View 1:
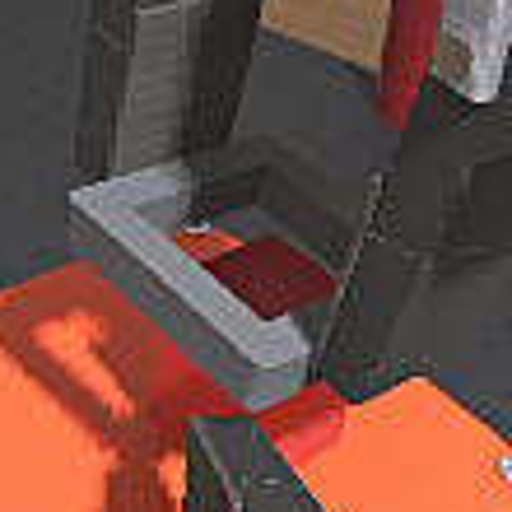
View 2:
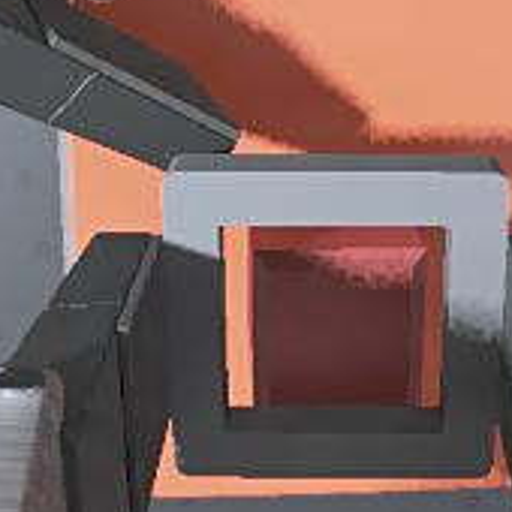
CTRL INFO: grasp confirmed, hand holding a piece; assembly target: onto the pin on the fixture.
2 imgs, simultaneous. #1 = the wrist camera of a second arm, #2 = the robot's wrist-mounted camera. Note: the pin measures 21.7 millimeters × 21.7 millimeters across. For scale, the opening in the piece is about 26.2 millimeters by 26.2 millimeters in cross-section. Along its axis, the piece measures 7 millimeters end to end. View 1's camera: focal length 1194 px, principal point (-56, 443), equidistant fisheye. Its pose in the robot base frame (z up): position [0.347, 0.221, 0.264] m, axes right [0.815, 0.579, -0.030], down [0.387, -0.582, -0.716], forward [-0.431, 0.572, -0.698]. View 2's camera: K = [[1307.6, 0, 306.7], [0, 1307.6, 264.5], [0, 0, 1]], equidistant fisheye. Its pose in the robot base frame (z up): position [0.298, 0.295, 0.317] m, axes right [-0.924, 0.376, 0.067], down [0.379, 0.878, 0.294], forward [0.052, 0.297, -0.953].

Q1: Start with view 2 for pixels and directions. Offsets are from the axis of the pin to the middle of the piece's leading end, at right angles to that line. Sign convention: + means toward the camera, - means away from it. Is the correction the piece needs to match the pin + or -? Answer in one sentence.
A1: The correction is -.
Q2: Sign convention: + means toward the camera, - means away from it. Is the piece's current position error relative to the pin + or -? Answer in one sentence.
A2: The error is +.
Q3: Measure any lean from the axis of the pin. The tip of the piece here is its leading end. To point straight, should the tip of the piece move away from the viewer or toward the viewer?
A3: away
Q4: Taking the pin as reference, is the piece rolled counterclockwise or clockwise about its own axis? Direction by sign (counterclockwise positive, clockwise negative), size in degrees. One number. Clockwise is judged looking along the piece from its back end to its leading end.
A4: 0
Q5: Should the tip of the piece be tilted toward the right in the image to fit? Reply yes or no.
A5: no
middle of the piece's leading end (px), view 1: (254, 278)
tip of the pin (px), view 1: (271, 281)
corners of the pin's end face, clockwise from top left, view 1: (183, 269), (271, 232), (357, 293), (270, 336)
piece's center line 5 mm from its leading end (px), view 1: (262, 249)
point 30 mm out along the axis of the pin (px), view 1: (301, 91)
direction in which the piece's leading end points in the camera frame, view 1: [-0.07, 0.68, 0.73]
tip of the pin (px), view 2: (339, 337)
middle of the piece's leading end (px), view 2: (334, 308)
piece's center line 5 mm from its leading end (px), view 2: (334, 325)
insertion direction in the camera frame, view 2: [-0.07, -0.29, 0.95]
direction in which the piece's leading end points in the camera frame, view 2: [0.02, -0.35, 0.94]
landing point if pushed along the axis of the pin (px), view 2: (332, 301)
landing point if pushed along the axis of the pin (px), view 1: (251, 295)
